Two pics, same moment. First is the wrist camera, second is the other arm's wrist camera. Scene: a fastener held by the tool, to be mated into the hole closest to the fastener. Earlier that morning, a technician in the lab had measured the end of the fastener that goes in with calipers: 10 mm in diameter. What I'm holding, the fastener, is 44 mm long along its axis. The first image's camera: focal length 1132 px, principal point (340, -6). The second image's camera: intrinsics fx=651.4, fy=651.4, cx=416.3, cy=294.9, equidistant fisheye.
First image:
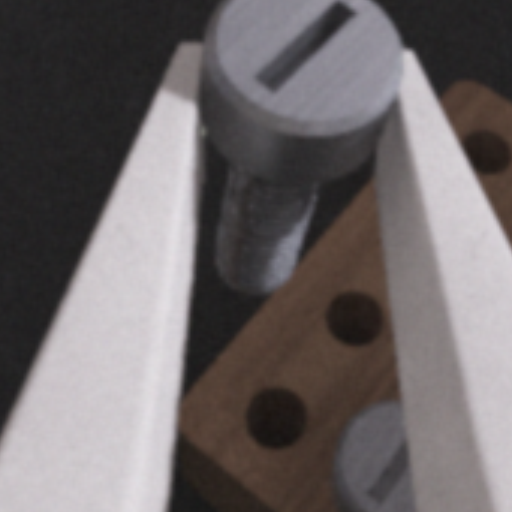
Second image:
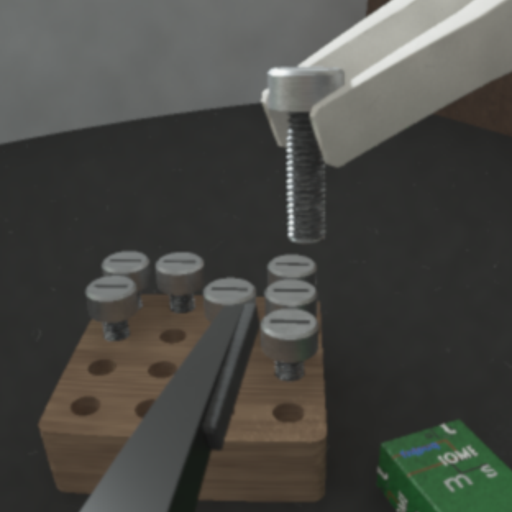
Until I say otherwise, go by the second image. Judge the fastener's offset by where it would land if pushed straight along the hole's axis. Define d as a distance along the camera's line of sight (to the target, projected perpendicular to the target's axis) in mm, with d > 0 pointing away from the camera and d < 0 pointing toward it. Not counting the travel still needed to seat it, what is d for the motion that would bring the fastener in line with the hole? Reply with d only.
2.6
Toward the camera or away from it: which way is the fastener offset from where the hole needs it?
Toward
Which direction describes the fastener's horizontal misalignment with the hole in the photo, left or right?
Right
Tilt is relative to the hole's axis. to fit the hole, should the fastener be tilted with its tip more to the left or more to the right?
left
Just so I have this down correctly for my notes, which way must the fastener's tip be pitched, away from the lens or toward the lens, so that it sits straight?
Away
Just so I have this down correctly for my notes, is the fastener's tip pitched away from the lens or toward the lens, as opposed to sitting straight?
Toward
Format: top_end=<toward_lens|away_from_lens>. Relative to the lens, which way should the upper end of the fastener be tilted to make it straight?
top_end=toward_lens
